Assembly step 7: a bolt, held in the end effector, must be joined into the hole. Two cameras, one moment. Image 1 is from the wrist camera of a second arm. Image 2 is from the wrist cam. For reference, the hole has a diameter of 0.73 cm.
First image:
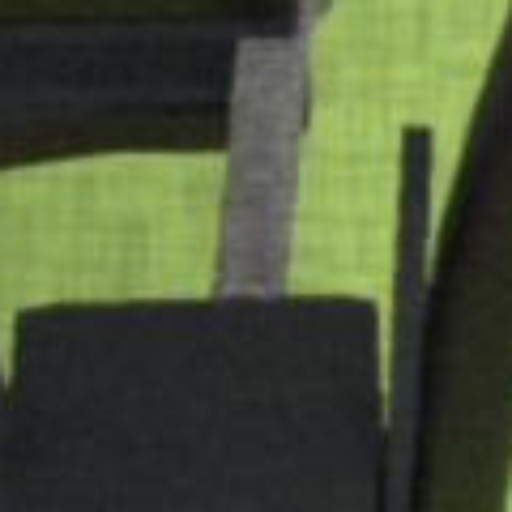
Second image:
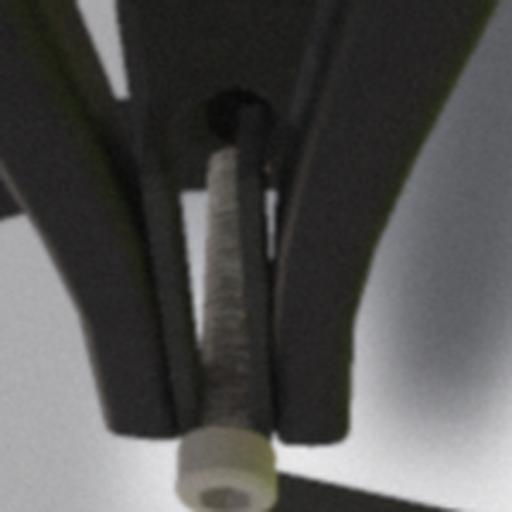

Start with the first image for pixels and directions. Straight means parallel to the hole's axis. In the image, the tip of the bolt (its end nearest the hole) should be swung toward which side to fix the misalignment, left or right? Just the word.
right

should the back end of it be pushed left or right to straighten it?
left
